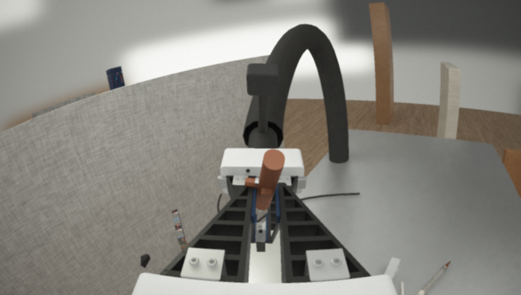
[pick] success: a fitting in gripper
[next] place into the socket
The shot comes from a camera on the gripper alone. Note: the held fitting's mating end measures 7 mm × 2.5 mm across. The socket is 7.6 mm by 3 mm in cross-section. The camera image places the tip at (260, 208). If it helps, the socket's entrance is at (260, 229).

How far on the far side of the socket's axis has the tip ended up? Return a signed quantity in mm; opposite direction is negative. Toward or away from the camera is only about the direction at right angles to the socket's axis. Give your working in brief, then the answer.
Tip at (260, 208), socket at (260, 229)
Gap along the axis ≈ 27.9 mm
Pushed straight in, it lands at (260, 222)
Its miss has a component of 6.2 px further from the camera
Scale that way ≈ 0.98 px/mm
Offset = 6.2 / 0.98 = 6.3 mm
Answer: 6.3
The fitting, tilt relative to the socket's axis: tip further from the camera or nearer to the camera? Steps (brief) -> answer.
If it were straight, the fitting would be seen about 29° from end-on
It's seen about 21° from end-on
Its back end leans 29 - 21 = 8° nearer to the camera, so its tip points further from the camera
Answer: Further
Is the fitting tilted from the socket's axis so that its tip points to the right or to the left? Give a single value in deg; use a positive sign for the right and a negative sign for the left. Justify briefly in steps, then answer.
Tip at (260, 208)
50 mm back along its center line: (268, 181)
If it were straight, that would be at (259, 171)
The difference has a component of 7.9 px to the right
At about 1.53 px/mm, that's 7.9 / 1.53 = 5.2 mm
Its back end leans asin(5.2 / 50) = 6° that way, so its tip points to the left
Answer: -6
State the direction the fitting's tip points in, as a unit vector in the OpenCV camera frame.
[-0.10, 0.56, 0.82]
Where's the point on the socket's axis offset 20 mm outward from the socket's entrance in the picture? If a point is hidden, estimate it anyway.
(260, 219)
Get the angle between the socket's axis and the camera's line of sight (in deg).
24
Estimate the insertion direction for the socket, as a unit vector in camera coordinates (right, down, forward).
[0.01, 0.68, 0.73]
